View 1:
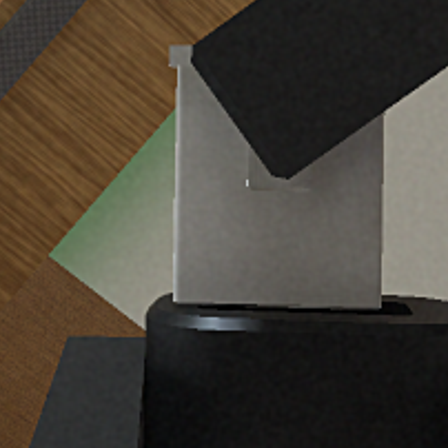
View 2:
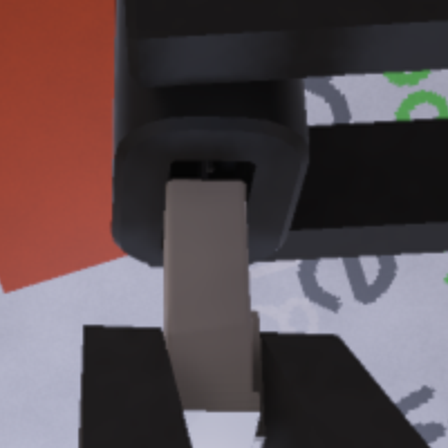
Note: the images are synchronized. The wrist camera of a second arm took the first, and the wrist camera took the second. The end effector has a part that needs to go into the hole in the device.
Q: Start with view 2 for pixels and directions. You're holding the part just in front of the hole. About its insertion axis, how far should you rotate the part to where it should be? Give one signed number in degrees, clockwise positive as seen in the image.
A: +2°
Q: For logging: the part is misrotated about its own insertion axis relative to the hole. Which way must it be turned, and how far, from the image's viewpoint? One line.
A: clockwise 2 degrees
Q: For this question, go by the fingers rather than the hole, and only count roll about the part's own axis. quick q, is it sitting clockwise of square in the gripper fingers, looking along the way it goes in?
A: no
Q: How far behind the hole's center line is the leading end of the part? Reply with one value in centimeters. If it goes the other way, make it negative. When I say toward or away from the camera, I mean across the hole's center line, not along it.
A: 0.3
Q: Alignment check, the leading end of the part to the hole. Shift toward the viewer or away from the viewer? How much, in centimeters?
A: Toward, 0.3 cm
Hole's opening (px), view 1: [303, 305]
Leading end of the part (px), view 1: [274, 301]
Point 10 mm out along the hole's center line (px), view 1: [305, 208]
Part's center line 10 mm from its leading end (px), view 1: [276, 204]
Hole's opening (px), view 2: [205, 209]
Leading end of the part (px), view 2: [201, 224]
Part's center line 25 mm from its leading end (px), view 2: [207, 438]
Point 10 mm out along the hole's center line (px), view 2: [208, 290]
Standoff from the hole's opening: 0.0 cm
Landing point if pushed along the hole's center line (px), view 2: [201, 221]
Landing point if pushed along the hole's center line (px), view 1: [274, 304]
